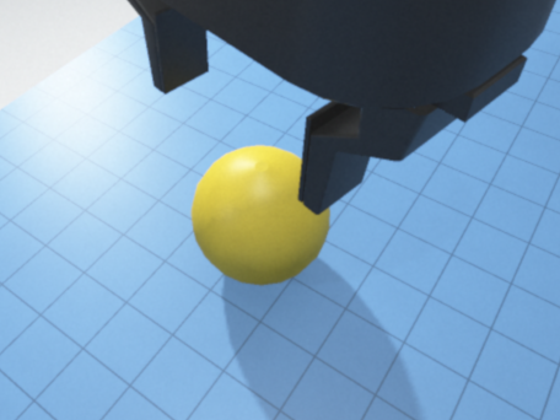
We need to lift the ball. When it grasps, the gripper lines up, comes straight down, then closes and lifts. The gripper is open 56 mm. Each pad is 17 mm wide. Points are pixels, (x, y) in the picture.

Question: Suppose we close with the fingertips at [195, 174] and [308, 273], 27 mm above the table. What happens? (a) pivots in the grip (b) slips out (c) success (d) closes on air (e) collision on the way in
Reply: c
